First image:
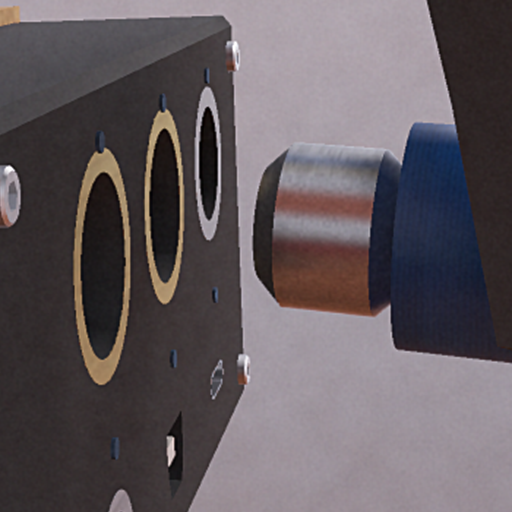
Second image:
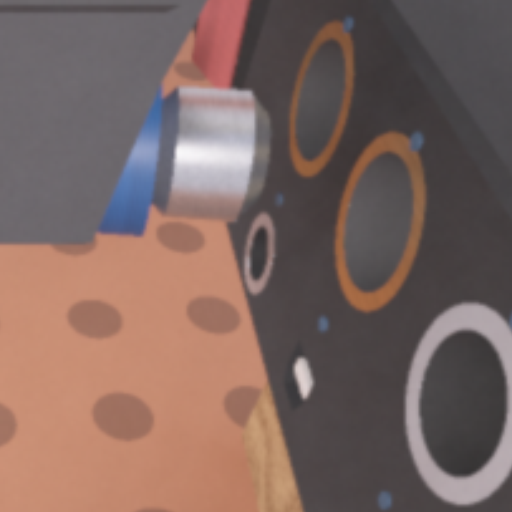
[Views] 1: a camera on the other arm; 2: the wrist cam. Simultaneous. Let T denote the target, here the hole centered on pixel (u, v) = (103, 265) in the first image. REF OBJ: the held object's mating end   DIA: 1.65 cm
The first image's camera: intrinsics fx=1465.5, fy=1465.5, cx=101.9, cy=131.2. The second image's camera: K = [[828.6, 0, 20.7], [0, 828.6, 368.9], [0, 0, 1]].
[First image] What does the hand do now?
Swing the held object's back end 5° up in the image and 4° away from the camera, pivoting on its tip. Move the held object 4 mm down in the image and 17 mm toward the camera. Then push it straight in.
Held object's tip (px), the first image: [265, 222]
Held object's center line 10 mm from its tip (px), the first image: [366, 231]
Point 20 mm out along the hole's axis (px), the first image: [325, 267]
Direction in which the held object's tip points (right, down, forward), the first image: [-0.95, -0.07, 0.32]
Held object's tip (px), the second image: [258, 159]
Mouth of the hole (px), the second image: [319, 101]
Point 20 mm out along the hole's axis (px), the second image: [183, 89]
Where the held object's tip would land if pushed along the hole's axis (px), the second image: [352, 166]
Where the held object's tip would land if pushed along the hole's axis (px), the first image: [143, 222]

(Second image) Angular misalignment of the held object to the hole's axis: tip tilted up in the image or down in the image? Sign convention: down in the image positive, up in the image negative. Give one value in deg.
-1
